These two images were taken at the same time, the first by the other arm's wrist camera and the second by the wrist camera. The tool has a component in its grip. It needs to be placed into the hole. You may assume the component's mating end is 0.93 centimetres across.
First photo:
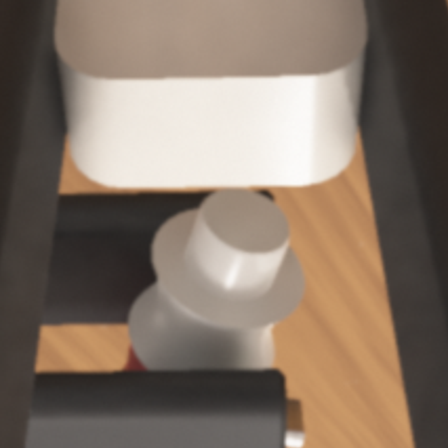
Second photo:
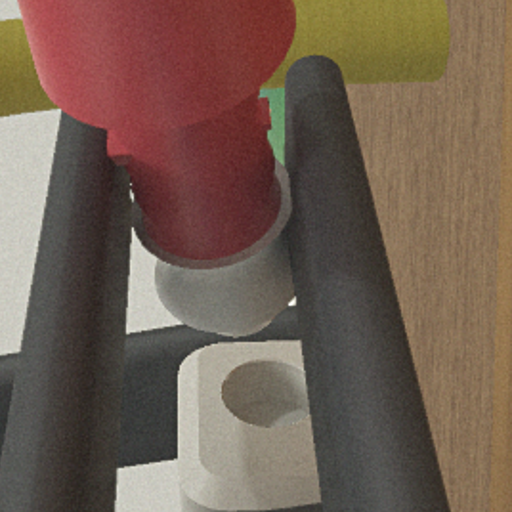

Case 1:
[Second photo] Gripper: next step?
Swing the component's rear end 8° right and 16° away from the camera, pivoting on its tip. Move the component 3 mm right and 1 mm towards the camera. Then slide it straight in.
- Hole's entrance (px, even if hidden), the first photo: [232, 112]
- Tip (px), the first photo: [246, 219]
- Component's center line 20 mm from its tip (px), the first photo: [195, 351]
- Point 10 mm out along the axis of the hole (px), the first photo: [233, 179]
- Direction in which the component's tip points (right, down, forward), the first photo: [0.24, -0.80, -0.55]
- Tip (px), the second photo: [239, 301]
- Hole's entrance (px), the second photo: [269, 391]
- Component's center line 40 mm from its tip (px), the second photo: [163, 32]
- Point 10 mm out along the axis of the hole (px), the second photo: [270, 324]
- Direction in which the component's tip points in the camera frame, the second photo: [0.21, 0.64, 0.74]
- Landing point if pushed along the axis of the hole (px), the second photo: [240, 384]
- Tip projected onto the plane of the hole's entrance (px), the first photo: [247, 138]
